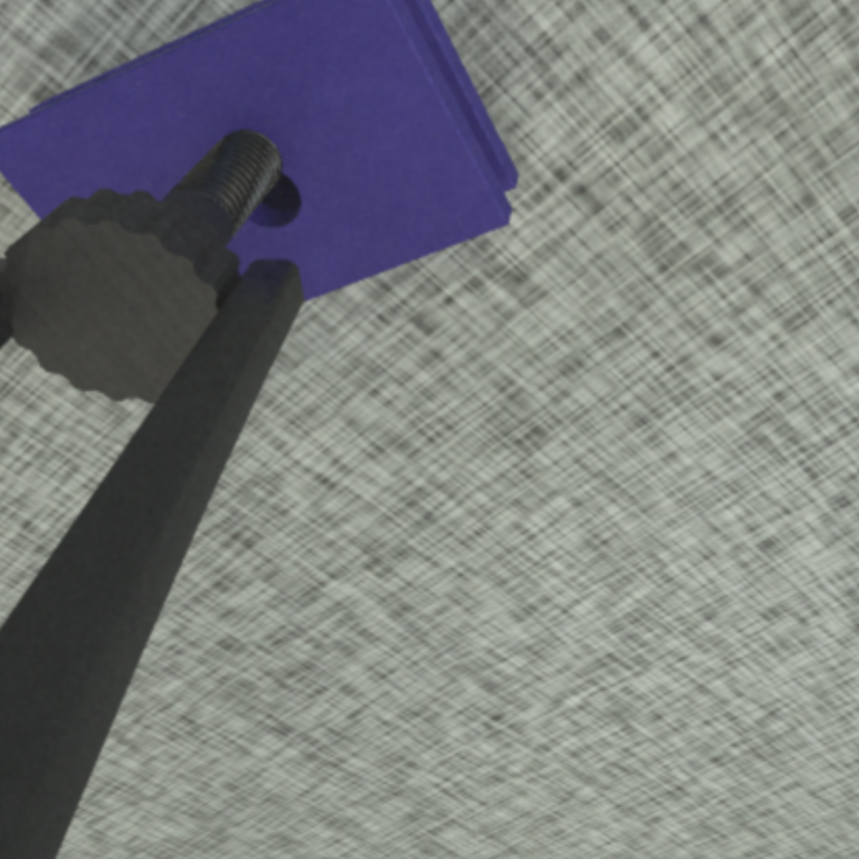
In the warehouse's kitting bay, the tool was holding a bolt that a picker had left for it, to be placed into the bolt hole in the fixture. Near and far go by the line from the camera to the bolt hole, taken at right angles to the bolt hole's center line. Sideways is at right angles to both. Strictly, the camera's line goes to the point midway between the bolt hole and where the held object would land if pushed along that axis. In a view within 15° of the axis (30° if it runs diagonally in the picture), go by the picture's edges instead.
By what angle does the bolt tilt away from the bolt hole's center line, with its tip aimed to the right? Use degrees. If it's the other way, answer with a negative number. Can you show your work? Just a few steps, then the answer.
Tip at (250, 158)
30 mm back along its center line: (166, 256)
If it were straight, that would be at (162, 256)
The difference has a component of 3.2 px to the right
At about 8.89 px/mm, that's 3.2 / 8.89 = 0.4 mm
Its back end leans asin(0.4 / 30) = 1° that way, so its tip points to the left
So: -1

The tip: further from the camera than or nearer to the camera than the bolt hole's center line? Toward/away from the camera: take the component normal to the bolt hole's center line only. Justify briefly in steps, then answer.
Tip at (250, 158), bolt hole at (266, 197)
Gap along the axis ≈ 1.1 mm
Pushed straight in, it lands at (253, 155)
Its miss has a component of 26.3 px nearer to the camera
Scale that way ≈ 5.5 px/mm
Offset = 26.3 / 5.5 = 4.8 mm
So: nearer

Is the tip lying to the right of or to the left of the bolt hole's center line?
left
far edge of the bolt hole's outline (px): (247, 219)
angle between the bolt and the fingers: 0°
